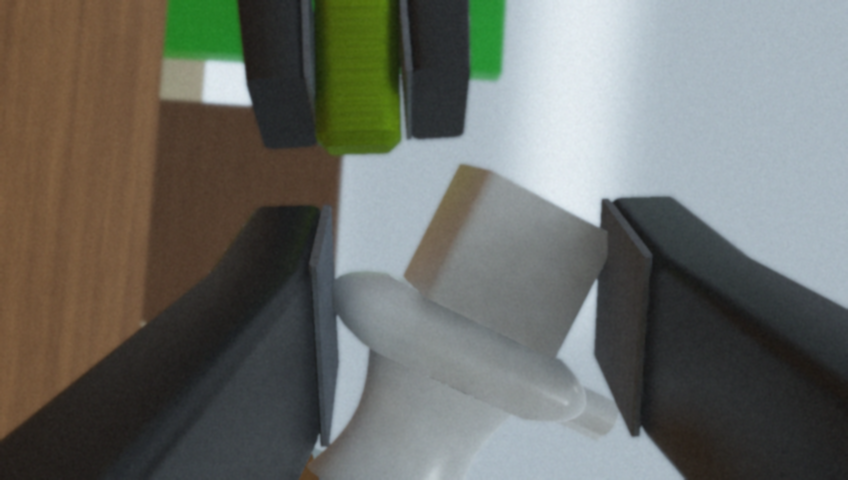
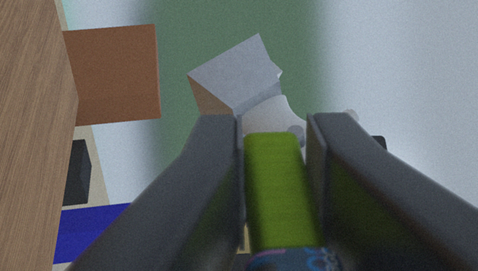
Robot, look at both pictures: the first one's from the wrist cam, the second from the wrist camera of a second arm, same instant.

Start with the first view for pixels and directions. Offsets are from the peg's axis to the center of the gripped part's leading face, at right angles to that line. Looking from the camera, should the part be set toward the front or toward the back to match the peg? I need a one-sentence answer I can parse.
It should be set toward the back.
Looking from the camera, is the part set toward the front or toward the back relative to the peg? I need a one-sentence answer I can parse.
It is set toward the front.
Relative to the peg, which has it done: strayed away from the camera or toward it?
toward
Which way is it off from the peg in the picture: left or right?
Right
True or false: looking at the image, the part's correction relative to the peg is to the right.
False
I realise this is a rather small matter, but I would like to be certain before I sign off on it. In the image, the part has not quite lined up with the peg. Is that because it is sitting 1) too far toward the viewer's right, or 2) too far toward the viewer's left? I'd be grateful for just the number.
1
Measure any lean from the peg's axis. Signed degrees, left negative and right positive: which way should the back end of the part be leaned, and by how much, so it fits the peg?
+29°
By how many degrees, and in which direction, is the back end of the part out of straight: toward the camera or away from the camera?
10°, away from the camera
